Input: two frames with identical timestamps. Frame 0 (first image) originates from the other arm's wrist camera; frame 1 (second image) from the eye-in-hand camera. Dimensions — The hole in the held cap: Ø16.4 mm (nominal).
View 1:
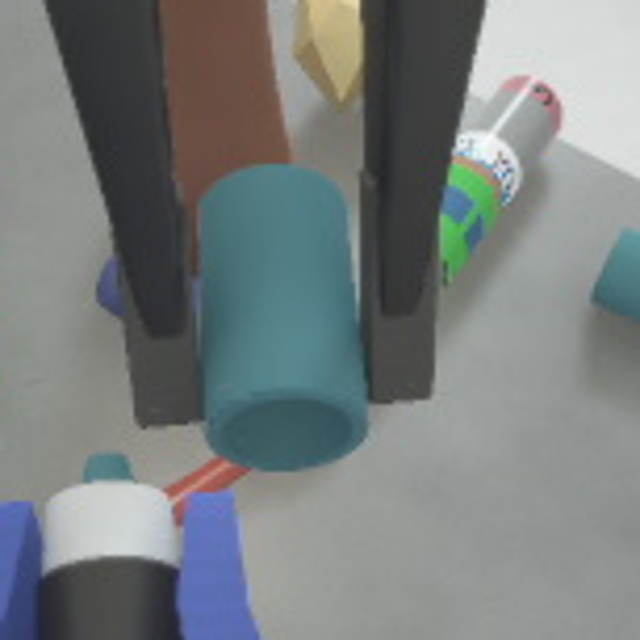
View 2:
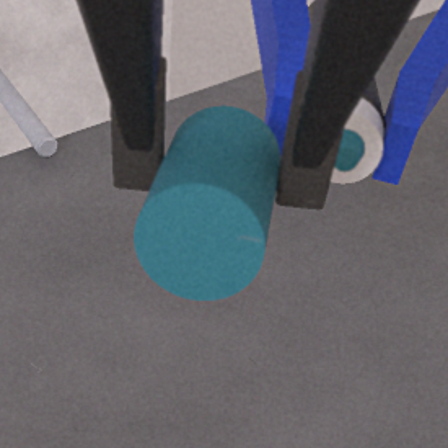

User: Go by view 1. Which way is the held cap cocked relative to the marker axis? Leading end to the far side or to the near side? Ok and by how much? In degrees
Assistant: 3.0° to the near side

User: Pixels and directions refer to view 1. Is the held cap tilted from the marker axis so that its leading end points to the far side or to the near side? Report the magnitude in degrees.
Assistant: 3.0° to the near side

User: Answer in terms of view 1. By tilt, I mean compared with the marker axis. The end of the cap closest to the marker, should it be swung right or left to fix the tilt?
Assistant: It should be swung right.

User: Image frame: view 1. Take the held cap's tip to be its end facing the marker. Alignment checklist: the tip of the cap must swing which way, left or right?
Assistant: right

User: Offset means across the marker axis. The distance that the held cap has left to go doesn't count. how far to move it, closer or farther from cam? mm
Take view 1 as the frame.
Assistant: closer, 1.4 mm

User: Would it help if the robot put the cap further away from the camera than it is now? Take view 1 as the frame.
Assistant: No
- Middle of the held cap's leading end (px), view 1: [287, 433]
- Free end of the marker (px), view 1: [107, 460]
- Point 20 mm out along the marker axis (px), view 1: [100, 316]
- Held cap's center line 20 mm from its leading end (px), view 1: [278, 299]
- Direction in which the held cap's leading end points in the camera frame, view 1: [0.08, 0.89, -0.45]
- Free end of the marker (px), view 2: [345, 160]
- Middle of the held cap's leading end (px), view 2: [224, 157]
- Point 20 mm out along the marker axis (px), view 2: [349, 203]
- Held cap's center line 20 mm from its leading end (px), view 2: [210, 205]
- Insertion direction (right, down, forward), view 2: [0.16, -0.37, 0.91]
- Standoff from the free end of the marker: 2.6 mm
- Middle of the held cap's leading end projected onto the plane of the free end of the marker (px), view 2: [225, 152]
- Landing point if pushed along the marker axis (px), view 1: [289, 452]

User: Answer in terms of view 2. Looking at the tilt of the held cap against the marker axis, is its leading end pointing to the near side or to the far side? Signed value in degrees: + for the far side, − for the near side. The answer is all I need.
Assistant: -2.8

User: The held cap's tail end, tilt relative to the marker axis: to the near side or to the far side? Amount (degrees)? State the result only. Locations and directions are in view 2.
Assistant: 2.8° to the far side

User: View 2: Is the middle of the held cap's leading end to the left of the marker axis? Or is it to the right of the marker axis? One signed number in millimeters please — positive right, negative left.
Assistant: -21.8

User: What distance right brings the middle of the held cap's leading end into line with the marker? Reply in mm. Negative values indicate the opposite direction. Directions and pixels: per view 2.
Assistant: 21.8
